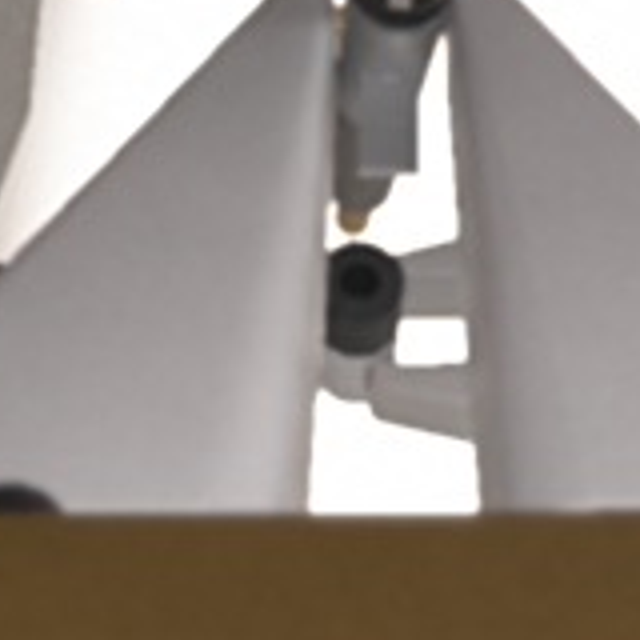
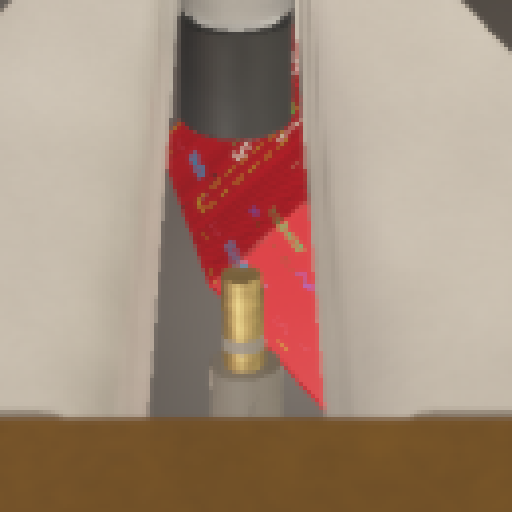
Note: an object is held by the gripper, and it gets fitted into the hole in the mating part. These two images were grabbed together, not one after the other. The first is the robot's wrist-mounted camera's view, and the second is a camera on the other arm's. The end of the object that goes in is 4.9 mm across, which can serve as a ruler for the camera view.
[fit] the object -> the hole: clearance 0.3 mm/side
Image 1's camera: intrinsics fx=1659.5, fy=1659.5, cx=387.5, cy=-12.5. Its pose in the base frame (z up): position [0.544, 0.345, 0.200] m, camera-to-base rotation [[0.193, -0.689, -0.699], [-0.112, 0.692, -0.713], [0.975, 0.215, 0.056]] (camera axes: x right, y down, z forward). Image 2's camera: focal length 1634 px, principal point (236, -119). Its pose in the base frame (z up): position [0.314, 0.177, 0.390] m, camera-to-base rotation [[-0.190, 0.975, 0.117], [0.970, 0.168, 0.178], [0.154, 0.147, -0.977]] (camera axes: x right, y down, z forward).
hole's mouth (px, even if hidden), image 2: (236, 117)

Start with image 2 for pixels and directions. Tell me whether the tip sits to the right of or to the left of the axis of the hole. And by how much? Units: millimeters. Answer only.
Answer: 0.6 mm right

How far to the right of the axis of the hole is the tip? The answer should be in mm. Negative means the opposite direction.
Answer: 0.6
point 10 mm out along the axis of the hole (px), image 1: (361, 249)
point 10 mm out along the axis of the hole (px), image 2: (236, 199)
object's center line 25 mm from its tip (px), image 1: (370, 130)
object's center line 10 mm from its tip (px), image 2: (244, 353)
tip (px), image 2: (241, 273)
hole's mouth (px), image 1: (359, 281)

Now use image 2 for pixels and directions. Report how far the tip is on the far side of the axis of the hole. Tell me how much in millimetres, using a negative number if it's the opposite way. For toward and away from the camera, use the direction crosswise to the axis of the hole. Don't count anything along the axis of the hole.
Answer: 1.3
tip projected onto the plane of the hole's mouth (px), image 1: (349, 284)
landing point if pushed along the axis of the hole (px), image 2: (241, 112)
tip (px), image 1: (352, 220)
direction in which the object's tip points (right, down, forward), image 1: [-0.10, 0.52, 0.85]

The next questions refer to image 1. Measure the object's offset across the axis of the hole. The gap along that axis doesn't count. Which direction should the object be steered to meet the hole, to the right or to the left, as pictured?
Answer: It should be steered to the right.

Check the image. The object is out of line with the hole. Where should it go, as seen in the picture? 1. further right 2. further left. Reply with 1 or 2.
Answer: 1

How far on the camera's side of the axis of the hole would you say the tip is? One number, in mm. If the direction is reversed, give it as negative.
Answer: 0.6
